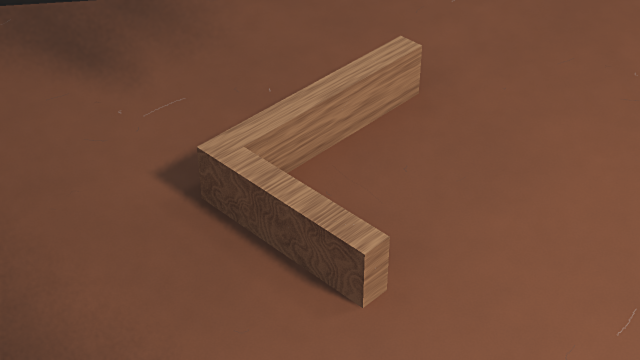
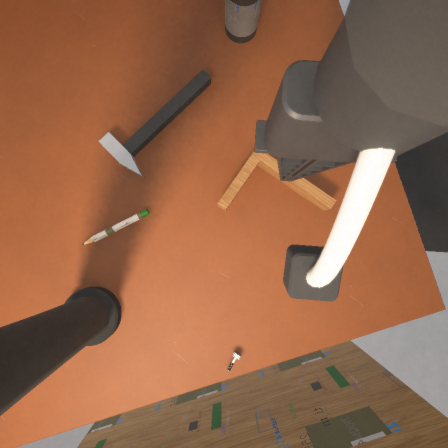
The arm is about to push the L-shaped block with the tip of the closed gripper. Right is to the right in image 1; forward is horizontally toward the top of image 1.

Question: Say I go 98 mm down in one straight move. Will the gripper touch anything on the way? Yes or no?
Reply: No
